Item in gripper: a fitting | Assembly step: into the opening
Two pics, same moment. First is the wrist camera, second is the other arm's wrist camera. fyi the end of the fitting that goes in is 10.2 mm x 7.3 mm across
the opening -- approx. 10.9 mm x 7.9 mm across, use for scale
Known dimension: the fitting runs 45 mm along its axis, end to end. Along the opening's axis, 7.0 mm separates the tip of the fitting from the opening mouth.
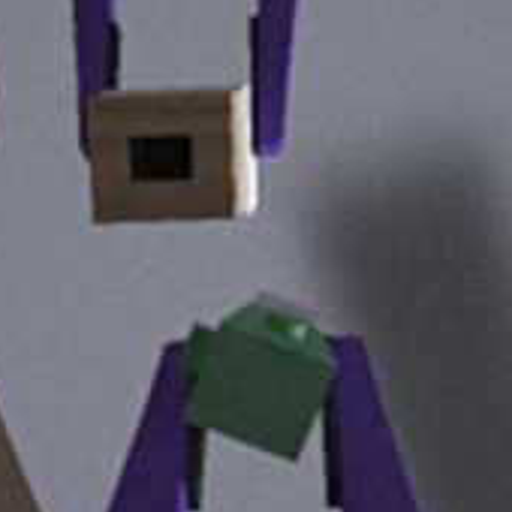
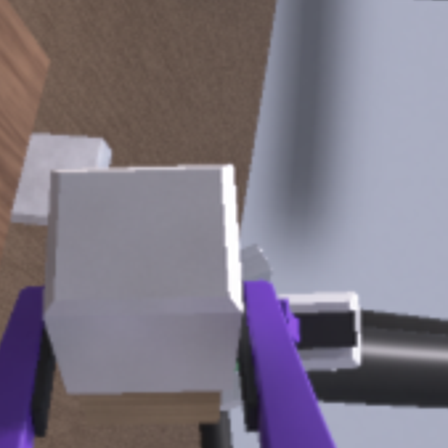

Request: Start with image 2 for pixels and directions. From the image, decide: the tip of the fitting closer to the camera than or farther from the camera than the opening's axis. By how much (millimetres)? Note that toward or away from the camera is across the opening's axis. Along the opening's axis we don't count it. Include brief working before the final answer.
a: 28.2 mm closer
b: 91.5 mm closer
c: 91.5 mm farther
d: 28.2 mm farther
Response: Tip at [243, 264], opening at [152, 371]
Gap along the axis ≈ 7.0 mm
Pushed straight in, it lands at [245, 247]
Its miss has a component of 126.7 px farther from the camera
Scale that way ≈ 4.49 px/mm
Offset = 126.7 / 4.49 = 28.2 mm
=> d

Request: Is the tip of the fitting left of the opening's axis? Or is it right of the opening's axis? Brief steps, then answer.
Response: Tip at [243, 264], opening at [152, 371]
Gap along the axis ≈ 7.0 mm
Pushed straight in, it lands at [245, 247]
Its miss has a component of 88.8 px right
Scale that way ≈ 5.01 px/mm
Offset = 88.8 / 5.01 = 17.7 mm
=> Right

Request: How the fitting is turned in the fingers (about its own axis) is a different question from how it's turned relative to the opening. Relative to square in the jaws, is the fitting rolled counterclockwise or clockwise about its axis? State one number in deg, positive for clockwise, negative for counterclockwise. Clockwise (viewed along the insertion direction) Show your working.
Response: Across its tip, its midline runs from [223, 272] to [263, 256]
Square in the fingers, that would run from [221, 264] to [266, 263]
So it's rolled about 23° clockwise
=> 23

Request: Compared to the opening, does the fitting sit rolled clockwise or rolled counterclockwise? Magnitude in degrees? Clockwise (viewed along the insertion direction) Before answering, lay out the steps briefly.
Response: Across its tip, its midline runs from [223, 272] to [263, 256]
Matched to the opening, that would run from [221, 264] to [266, 263]
So it's rolled about 23° clockwise
=> 23° clockwise

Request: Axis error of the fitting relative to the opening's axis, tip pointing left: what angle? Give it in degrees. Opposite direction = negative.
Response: -3
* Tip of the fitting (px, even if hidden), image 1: [280, 319]
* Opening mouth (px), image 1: [160, 158]
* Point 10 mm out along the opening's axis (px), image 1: [152, 161]
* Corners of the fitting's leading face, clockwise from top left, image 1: [260, 289], [316, 311], [300, 349], [245, 328]
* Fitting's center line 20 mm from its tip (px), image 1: [272, 347]
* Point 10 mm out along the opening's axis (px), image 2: [154, 389]
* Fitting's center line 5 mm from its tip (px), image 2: [241, 275]
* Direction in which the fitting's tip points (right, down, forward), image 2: [0.02, -0.53, -0.85]
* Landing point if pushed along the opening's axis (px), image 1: [281, 311]

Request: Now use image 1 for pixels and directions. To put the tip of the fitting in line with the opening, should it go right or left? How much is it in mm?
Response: 20.4 mm left

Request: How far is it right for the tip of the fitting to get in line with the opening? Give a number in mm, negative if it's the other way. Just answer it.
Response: -20.4

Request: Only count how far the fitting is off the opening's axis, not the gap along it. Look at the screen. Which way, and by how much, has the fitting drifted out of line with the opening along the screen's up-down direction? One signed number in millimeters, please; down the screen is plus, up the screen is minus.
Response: +26.3 mm

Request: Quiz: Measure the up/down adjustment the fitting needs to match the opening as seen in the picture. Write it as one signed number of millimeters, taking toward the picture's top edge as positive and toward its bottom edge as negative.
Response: +26.3 mm
